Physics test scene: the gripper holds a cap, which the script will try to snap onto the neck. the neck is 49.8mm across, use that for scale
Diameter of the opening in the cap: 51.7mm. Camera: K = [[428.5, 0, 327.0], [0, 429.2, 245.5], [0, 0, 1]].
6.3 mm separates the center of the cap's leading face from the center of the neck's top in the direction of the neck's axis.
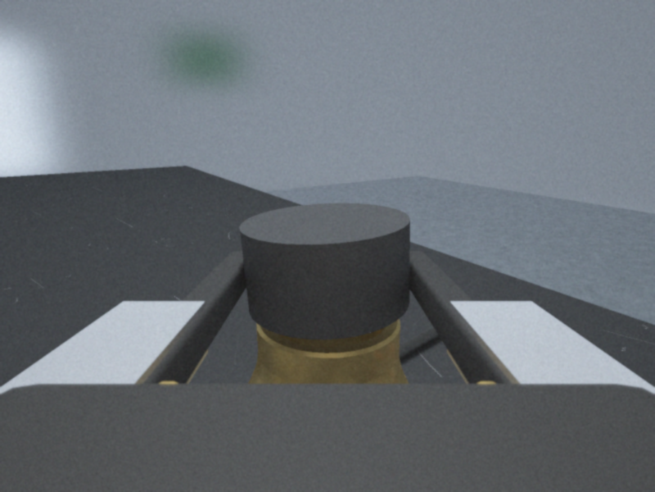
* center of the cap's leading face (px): (328, 300)
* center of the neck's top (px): (328, 316)
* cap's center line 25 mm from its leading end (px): (325, 230)
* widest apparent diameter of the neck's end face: 138 px
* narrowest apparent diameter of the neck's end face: 63 px
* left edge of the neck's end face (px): (260, 316)
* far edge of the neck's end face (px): (328, 290)
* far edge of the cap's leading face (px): (328, 272)
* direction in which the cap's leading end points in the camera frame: [0.05, 0.96, 0.29]
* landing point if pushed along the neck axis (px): (328, 316)
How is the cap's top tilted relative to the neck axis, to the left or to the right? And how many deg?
left, 3°
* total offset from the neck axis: 0.0002 m
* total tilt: 3°
